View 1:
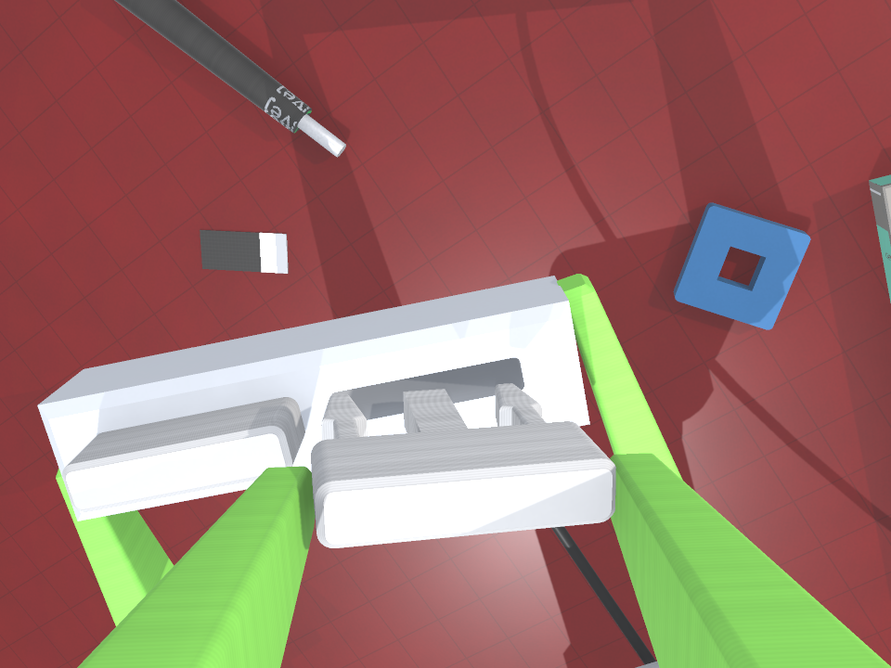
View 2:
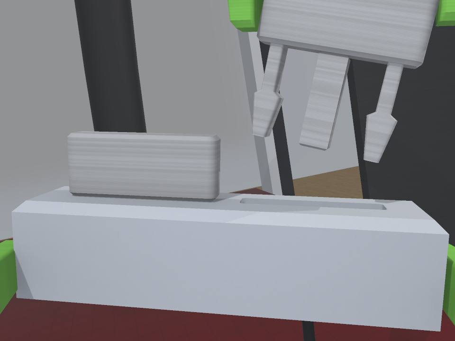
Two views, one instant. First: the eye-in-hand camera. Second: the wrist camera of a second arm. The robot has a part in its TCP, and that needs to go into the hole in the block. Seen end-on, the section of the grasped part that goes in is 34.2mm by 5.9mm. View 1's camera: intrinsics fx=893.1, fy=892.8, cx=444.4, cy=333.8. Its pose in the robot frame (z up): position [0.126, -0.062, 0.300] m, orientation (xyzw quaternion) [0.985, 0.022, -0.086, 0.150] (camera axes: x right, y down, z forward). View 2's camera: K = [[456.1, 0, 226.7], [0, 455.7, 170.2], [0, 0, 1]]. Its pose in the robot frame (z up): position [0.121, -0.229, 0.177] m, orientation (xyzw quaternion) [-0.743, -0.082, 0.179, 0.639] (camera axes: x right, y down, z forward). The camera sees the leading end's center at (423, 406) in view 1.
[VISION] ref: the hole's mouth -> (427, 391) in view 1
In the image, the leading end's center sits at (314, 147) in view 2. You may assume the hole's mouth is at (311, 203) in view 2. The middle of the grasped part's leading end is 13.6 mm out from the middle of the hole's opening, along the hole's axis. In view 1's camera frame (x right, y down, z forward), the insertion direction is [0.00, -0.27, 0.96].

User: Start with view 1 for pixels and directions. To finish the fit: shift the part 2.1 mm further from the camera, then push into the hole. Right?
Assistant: Not yet. Tilt the part's rear end 10.1 deg to the left, pivoting on its leading end. Turn it 10.9 deg anticlockwise, as seen from its rear end. Then make that move, and slide it straight in.
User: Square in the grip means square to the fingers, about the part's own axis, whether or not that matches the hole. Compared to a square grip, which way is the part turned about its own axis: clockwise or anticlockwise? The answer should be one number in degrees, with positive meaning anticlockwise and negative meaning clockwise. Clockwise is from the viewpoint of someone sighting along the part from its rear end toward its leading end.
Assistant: -1.6
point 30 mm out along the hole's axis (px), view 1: (423, 458)
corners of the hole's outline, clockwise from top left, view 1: (329, 393), (519, 356), (525, 389), (337, 425)
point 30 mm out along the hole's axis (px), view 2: (316, 78)
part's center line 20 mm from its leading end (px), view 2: (333, 64)
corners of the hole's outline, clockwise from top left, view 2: (242, 197), (382, 204), (387, 210), (239, 203)
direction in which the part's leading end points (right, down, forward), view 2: [-0.19, 0.96, 0.19]
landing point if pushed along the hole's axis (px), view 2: (311, 201)
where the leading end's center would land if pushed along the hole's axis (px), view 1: (425, 380)
